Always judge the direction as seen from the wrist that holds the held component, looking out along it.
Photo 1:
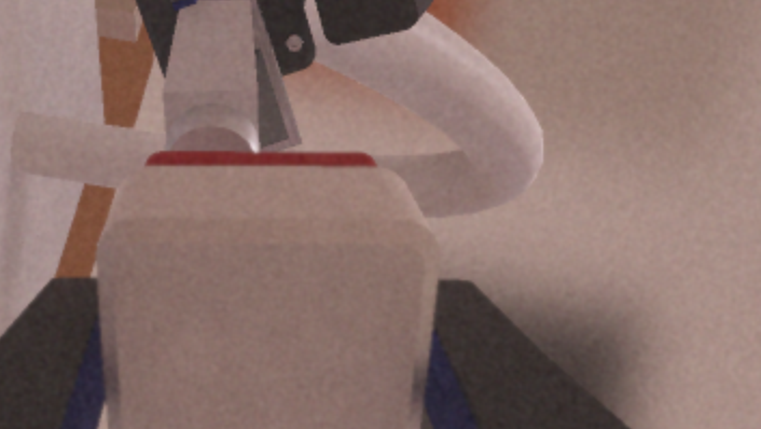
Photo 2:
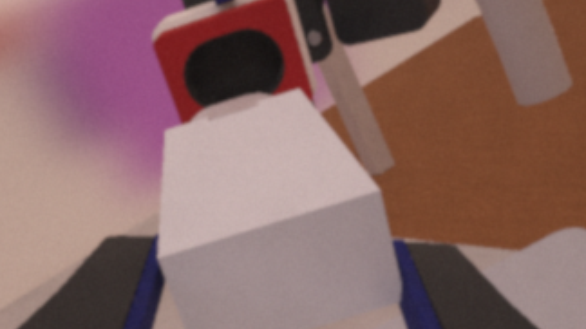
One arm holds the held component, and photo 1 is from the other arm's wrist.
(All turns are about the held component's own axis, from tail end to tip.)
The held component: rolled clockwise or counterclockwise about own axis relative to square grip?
Counterclockwise
